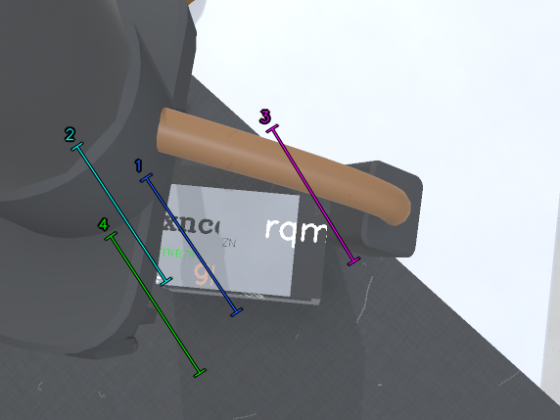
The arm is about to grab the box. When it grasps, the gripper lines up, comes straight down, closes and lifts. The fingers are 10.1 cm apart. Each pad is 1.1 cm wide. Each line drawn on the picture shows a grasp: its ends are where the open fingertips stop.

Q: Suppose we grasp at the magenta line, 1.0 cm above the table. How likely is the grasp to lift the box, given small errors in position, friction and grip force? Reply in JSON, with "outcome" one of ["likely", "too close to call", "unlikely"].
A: {"outcome": "unlikely"}
